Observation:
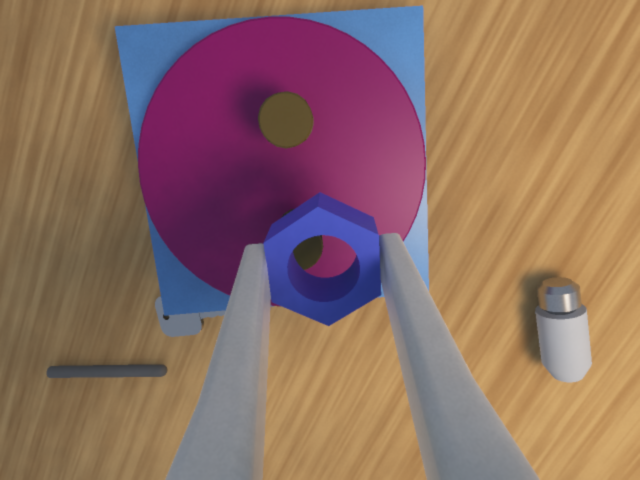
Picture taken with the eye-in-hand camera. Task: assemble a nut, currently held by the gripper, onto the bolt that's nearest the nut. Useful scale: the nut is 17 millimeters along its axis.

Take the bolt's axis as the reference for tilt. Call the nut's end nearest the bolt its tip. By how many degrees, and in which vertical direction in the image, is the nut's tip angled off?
6.3° up

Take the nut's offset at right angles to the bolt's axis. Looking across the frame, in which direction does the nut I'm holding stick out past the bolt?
To the right.

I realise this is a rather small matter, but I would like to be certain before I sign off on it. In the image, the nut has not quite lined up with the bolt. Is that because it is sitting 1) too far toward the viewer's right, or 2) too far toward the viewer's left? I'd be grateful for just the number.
1

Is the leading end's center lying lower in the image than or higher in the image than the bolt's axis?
Higher

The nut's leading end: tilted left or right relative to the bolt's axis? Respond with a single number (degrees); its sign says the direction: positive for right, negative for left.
3.3

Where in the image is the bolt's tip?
(297, 247)

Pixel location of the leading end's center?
(324, 248)

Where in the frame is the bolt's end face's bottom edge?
(297, 270)

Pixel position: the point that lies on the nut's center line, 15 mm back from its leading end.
(323, 266)

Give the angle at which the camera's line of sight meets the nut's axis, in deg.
21.0°

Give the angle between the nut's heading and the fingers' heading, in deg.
19.1°

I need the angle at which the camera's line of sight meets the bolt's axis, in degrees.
14.6°

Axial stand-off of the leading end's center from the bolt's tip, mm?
Can't tell exactly when looking along the axis: about 17 to 35 mm. A side view would help.

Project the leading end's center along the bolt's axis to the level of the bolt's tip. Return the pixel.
(322, 230)

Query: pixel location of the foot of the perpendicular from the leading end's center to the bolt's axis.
(295, 267)
